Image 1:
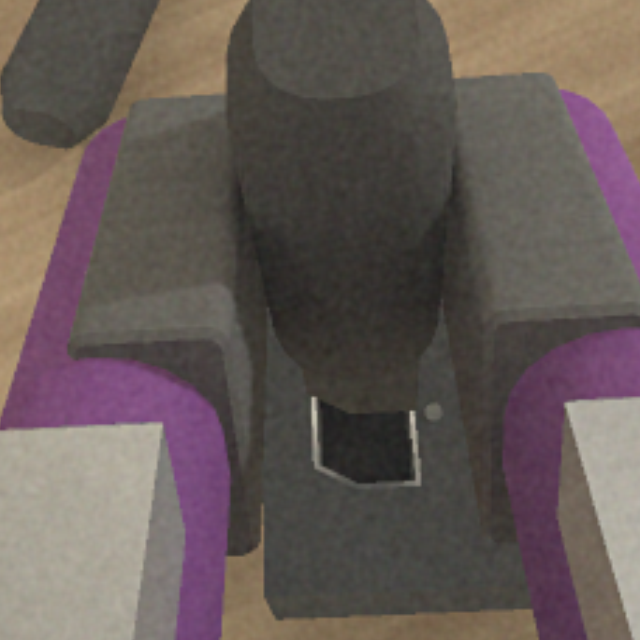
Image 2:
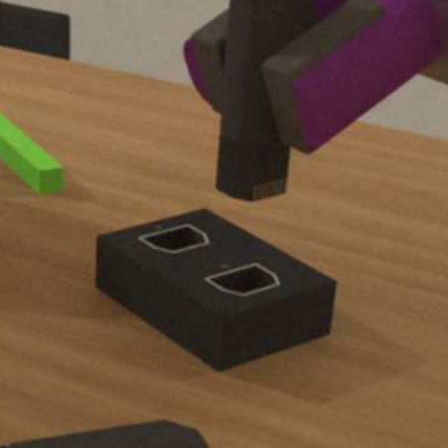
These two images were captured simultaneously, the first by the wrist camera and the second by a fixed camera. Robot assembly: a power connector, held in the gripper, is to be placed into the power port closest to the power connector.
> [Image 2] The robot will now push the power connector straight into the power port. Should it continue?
Yes. It's lined up and straight, so guide it straight in.

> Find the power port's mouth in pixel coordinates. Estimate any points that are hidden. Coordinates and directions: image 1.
(363, 416)

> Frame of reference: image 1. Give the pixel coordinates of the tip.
(357, 341)

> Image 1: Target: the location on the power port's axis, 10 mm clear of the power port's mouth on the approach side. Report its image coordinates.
(361, 387)

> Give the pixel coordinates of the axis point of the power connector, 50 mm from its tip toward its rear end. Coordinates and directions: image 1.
(335, 35)

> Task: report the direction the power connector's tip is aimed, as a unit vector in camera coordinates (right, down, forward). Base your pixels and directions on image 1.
[0.08, 0.60, 0.80]

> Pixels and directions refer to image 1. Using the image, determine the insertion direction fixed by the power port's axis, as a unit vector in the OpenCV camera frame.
[0.08, 0.60, 0.80]

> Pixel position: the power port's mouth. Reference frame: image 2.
(245, 280)

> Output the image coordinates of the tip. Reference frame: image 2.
(254, 190)

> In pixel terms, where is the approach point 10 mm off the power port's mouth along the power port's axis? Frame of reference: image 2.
(249, 242)

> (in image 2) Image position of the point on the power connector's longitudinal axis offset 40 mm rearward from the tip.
(270, 14)

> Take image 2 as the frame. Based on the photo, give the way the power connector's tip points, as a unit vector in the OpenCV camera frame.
[-0.02, 0.83, 0.56]

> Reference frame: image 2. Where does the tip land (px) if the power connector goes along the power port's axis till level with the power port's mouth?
(245, 280)

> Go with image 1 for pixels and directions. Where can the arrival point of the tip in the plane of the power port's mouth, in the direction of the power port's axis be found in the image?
(362, 415)
